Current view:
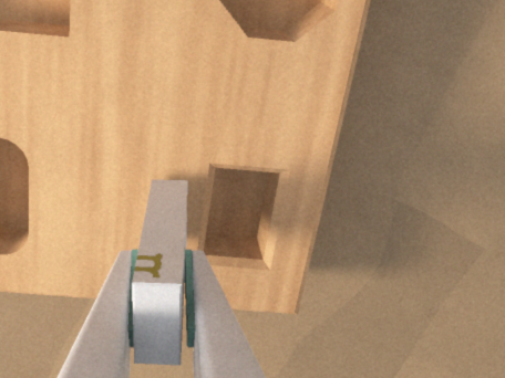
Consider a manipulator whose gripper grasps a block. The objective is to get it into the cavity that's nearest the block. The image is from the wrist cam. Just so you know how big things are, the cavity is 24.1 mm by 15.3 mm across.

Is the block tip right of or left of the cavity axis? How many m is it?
0.0166 m left
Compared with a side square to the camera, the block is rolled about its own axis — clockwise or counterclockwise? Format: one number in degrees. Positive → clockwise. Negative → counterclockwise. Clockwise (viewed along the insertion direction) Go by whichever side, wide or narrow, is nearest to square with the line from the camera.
-5
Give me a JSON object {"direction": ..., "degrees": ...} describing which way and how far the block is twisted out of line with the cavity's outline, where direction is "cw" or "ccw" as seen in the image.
{"direction": "ccw", "degrees": 5}
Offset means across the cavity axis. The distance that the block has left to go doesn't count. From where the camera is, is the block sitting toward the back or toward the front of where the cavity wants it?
front
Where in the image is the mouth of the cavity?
[241, 218]
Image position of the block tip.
[169, 212]
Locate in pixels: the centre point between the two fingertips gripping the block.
[161, 258]
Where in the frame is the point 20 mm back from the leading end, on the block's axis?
[164, 256]
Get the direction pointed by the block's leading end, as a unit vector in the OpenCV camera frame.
[0.06, -0.40, 0.91]
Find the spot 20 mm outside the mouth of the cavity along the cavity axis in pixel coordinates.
[252, 264]
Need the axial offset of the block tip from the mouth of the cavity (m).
0.0021
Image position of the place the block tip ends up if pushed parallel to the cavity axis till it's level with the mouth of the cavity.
[169, 208]
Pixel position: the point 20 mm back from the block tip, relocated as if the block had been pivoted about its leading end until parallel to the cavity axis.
[170, 257]
